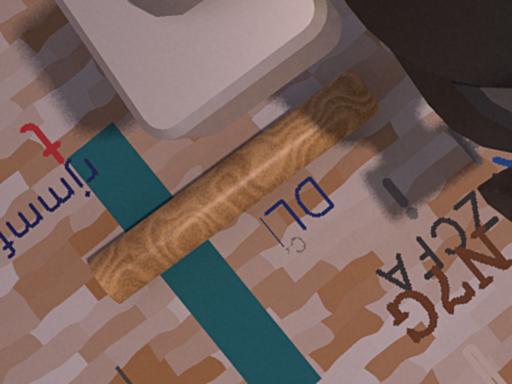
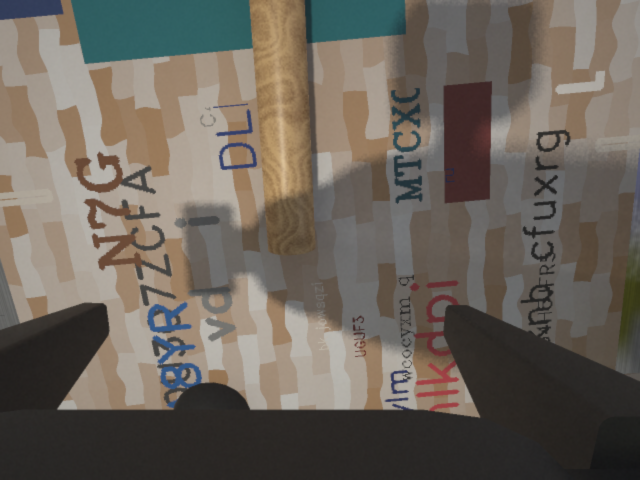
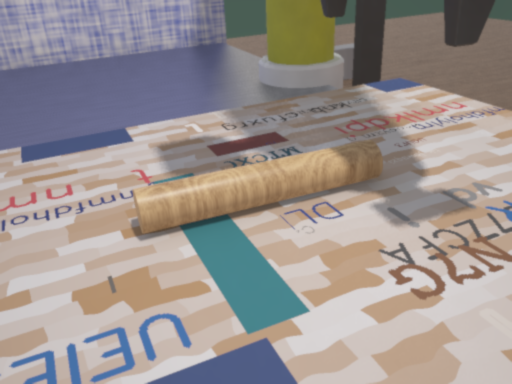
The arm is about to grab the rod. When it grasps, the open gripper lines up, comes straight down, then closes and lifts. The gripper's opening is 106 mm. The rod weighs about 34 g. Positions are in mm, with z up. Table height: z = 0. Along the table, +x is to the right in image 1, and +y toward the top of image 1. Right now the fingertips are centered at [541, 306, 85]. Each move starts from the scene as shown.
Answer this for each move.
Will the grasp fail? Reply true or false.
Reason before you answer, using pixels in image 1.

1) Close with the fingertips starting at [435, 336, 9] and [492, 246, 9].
Open fingertips: [124, 24] and [252, 230]
Their height above the table: 9 mm
Way in: clear.
The fingers overlap it by 14 mm from their tips.
Width at the pads: 22 mm
Once gripped, the pads press on it head-on.
Weight: about 34 g
Center of mass: [234, 186], 3 mm horizontally from the middle of where it's gripped
The pads can hold that.
Answer: false

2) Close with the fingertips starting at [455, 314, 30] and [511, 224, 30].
Open fingertips: [161, 63] and [300, 285]
Their height above the table: 30 mm
Way in: clear.
Between the pads: nothing. They close 7 mm short of it.
Answer: true
